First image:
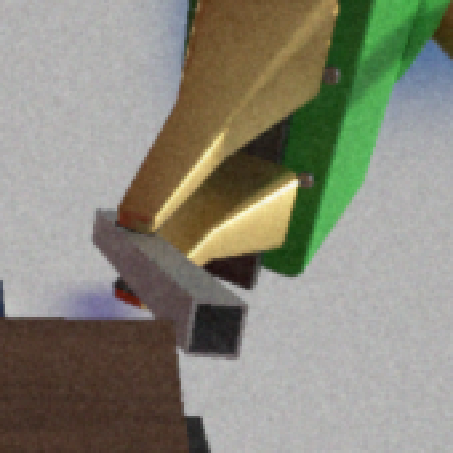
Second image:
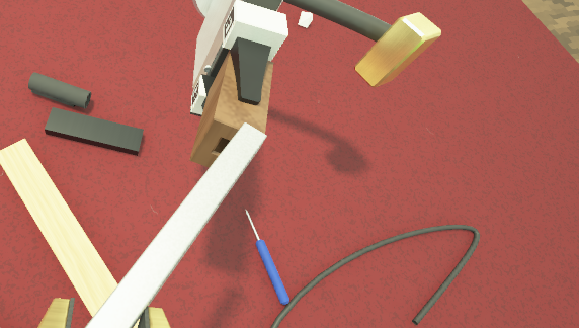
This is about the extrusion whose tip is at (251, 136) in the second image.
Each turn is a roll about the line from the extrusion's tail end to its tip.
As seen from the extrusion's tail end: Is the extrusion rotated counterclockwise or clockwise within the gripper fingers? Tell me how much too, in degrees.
Counterclockwise, 11°

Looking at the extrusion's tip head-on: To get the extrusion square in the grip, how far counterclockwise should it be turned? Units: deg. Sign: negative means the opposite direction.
11

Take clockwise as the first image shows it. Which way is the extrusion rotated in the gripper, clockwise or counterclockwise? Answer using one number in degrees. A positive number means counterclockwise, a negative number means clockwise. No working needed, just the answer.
-11
